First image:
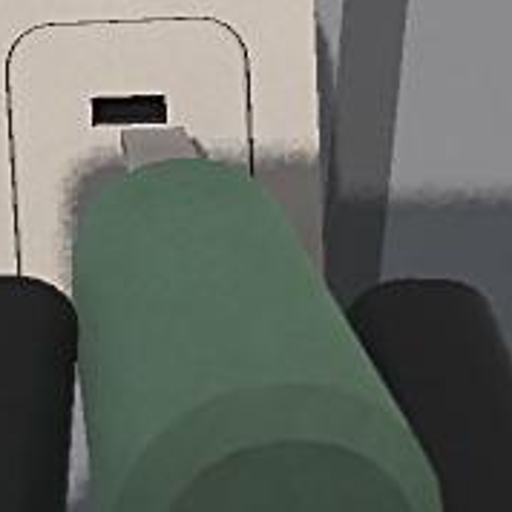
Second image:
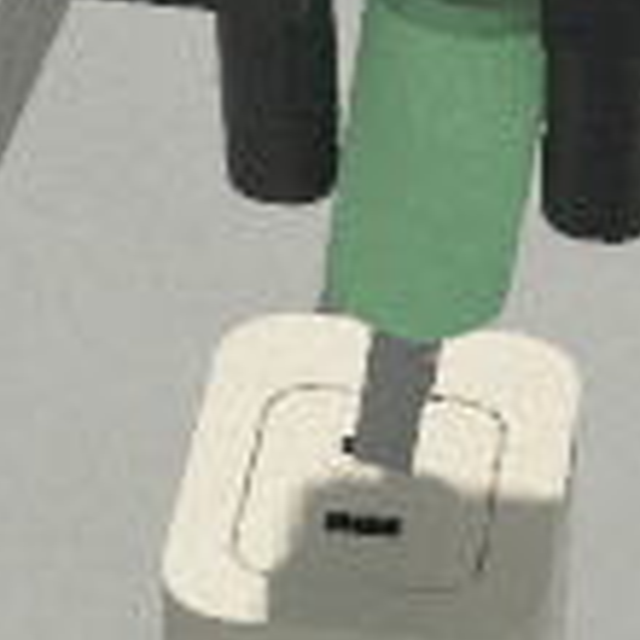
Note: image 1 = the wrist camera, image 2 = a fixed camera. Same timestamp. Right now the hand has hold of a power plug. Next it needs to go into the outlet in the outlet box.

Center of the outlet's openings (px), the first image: (132, 168)
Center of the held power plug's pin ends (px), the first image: (152, 196)
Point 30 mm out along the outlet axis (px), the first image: (129, 302)
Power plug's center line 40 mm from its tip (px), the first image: (226, 424)
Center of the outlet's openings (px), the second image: (370, 486)
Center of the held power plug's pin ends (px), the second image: (391, 427)
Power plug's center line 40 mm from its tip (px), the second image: (447, 104)
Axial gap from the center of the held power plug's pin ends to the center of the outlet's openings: 7.9 mm
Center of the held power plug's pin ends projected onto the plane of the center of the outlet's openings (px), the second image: (390, 488)
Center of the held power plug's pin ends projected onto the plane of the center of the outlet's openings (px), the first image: (151, 167)

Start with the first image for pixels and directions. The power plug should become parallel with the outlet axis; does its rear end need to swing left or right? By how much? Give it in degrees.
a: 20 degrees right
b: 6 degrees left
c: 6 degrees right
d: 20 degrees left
b

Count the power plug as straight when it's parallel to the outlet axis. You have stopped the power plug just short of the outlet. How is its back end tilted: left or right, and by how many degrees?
Right, 6°

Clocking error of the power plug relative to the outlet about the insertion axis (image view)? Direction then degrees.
CW 3 deg

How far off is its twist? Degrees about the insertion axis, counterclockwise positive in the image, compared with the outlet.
-3

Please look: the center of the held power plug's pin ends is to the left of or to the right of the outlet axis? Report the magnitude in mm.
Right, 2.1 mm

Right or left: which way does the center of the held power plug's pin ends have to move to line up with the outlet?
Left
